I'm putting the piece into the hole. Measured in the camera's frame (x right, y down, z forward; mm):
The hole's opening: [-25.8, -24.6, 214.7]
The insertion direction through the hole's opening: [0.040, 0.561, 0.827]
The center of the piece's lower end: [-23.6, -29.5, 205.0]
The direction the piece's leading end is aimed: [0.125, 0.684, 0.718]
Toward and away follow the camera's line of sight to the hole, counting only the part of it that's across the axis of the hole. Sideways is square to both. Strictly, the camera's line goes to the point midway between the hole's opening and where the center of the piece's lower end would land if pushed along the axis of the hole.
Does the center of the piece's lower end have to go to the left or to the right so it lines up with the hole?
left
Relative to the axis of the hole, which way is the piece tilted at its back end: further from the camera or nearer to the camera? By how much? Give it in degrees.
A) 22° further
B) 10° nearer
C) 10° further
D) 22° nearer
C
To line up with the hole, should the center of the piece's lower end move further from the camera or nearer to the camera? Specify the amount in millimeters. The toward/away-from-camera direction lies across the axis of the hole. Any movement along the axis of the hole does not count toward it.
further, 1.9 mm
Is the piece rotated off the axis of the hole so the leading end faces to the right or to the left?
right
